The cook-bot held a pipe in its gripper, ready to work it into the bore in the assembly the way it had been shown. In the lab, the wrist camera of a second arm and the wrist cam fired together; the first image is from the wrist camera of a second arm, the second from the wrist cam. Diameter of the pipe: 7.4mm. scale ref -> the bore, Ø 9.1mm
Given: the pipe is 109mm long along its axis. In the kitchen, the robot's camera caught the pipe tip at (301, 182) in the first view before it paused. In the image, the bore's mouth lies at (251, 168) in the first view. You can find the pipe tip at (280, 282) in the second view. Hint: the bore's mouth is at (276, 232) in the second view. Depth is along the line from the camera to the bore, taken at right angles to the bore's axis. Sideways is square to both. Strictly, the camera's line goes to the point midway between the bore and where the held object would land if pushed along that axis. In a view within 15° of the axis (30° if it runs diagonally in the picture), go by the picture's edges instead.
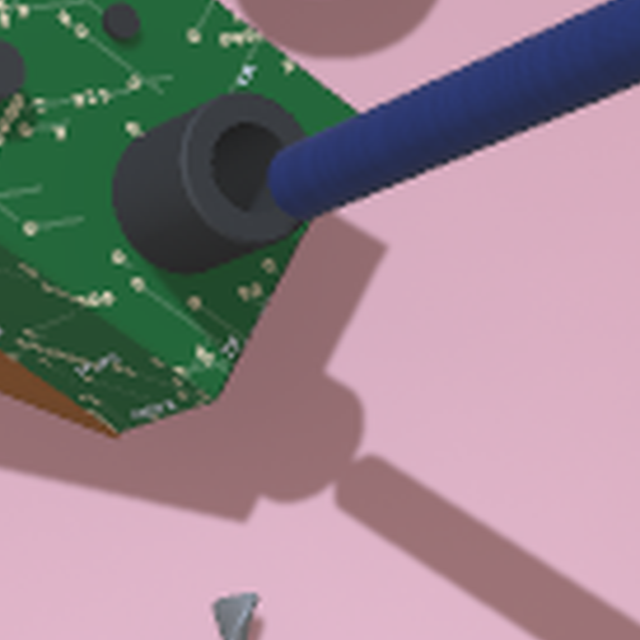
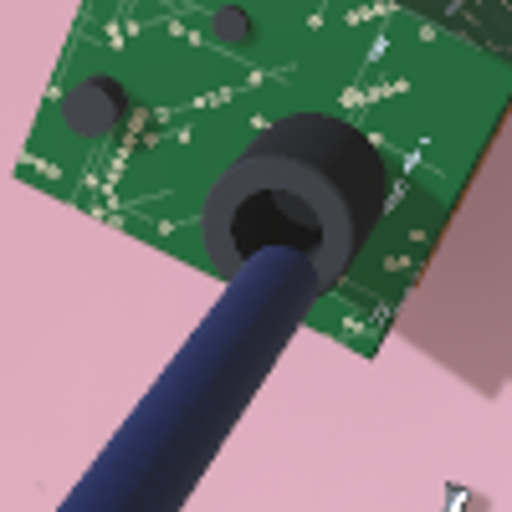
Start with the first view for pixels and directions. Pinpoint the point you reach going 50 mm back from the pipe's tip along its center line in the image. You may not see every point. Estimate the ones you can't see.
(582, 60)

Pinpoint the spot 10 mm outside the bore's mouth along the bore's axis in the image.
(299, 146)

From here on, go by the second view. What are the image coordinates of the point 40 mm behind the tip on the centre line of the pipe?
(151, 465)

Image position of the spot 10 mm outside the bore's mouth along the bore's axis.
(249, 267)

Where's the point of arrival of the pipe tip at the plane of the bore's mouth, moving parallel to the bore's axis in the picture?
(298, 258)

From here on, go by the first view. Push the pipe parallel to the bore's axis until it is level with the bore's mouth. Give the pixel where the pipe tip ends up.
(268, 196)

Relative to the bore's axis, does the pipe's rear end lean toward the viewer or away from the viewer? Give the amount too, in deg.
0°

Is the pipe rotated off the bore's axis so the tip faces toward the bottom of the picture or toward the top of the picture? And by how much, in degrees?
0°
